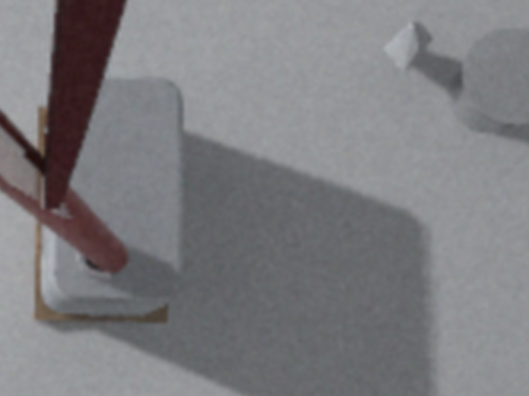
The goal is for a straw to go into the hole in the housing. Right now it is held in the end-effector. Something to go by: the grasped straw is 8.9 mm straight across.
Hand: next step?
Tilt the straw's tail end 15° right, pivoting on its tip. Move the straw 2.7 mm left and 0.8 mm toward the top of the picture. Then push it straight in.
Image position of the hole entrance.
(101, 254)
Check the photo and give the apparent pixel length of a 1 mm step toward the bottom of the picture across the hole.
3.8
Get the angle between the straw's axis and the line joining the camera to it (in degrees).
11°
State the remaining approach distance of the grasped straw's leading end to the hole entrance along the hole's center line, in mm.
Unclear from nearly end-on: probably 0 to 24 mm. A side view would settle it.
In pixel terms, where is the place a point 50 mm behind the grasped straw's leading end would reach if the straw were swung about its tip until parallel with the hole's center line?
(139, 224)
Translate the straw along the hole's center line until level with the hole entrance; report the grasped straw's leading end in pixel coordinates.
(111, 257)
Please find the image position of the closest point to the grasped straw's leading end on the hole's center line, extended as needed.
(101, 253)
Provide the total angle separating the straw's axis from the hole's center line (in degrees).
15°
